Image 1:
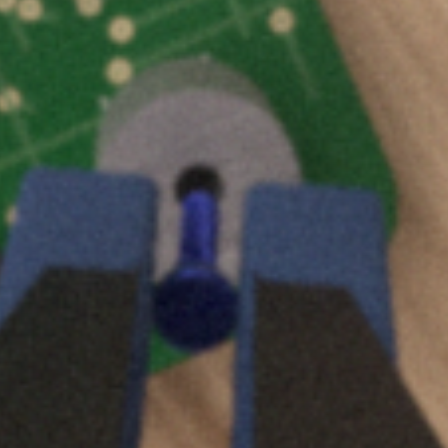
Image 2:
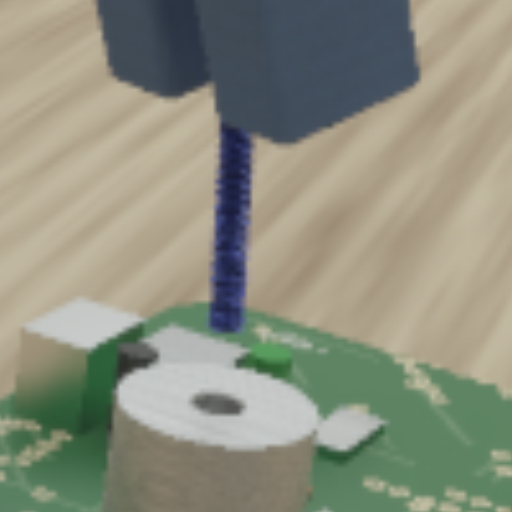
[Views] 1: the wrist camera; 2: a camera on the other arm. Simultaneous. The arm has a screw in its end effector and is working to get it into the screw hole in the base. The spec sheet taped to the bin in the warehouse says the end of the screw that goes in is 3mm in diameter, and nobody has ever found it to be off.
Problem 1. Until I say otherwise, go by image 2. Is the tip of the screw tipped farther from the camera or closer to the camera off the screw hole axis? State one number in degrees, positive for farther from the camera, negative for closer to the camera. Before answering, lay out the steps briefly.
If it were straight, the screw would be seen about 69° from end-on
It's seen about 70° from end-on
Its tail end leans 70 - 69 = 1° farther from the camera, so its tip points closer to the camera
=> -1
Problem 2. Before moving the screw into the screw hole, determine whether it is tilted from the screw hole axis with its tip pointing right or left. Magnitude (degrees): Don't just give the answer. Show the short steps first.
Tip at [225, 328]
10 mm back along its center line: [232, 207]
If it were straight, that would be at [243, 210]
The difference has a component of 10.6 px left
At about 12.79 px/mm, that's 10.6 / 12.79 = 0.8 mm
Its tail end leans asin(0.8 / 10) = 5° that way, so its tip points right
=> right, 5 degrees
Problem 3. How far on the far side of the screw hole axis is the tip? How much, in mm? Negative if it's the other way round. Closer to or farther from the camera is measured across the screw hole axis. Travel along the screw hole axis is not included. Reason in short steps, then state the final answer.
Image 2: tip at [225, 328], screw hole at [217, 403]
Image 1: tip at [201, 210], screw hole at [199, 190]
Let g be the gap along the axis, d the offset away from image 2's camera, and s the offset to the right in image 2
s ≈ -0.2 mm
In image 2 it looks 6.0 mm out along the axis: 0.92 g + 0.39 d = 6.0
In image 1 it looks 1.5 mm out along the axis: 0.23 g - 0.81 d - 0.54 s = 1.5
Solving: g = 6.5 mm, d = 0.1 mm
=> 0.1
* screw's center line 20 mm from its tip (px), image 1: [195, 294]
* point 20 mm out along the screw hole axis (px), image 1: [216, 255]
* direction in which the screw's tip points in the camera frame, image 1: [0.03, -0.10, 0.99]
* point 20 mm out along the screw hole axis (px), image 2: [252, 168]
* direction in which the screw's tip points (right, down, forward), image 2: [-0.04, 0.95, 0.31]
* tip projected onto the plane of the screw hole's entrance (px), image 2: [215, 402]
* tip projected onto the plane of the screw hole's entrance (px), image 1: [196, 191]
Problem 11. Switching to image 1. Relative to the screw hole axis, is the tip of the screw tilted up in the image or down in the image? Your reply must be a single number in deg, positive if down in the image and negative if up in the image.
-2
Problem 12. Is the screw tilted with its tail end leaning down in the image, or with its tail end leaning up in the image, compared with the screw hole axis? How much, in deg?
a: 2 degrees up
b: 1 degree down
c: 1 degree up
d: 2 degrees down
d
